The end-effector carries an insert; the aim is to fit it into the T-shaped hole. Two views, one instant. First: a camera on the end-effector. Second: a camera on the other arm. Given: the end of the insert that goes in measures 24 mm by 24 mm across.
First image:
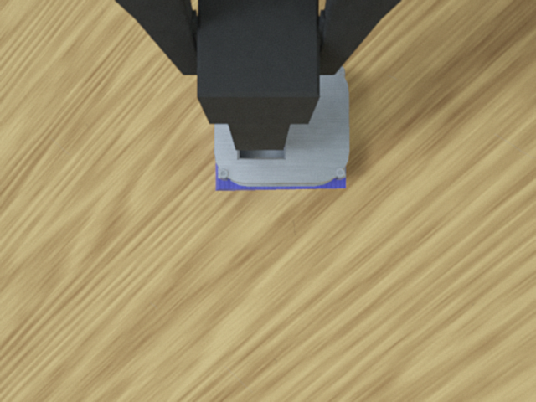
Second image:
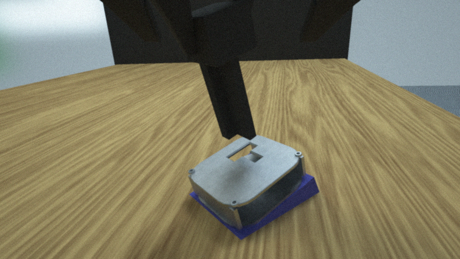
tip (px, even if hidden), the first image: [259, 127]
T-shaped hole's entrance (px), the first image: [261, 135]
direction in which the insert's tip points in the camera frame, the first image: [0.00, 0.07, 1.00]
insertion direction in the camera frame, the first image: [0.05, 0.02, 1.00]
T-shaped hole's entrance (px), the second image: [248, 154]
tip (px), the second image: [243, 134]
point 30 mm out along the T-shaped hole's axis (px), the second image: [240, 122]
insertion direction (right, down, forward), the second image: [0.23, 0.85, 0.47]
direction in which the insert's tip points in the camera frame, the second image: [0.24, 0.82, 0.53]
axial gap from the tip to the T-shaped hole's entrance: 19 mm
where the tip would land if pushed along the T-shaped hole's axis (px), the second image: [248, 154]
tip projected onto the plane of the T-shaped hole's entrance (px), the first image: [261, 135]

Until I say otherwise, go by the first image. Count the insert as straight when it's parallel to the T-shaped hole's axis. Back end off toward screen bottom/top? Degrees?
Toward screen top, 3°

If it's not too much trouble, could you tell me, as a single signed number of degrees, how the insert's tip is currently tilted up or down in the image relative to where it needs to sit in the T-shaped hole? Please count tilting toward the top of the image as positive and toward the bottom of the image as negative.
-3°

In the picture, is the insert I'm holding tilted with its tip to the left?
Yes

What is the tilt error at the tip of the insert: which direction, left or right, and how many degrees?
Left, 3°

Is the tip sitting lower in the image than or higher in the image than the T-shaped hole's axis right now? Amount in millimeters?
0 mm

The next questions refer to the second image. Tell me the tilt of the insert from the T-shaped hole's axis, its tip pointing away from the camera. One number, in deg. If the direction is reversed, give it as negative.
4

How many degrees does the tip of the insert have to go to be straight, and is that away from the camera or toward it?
4°, toward the camera
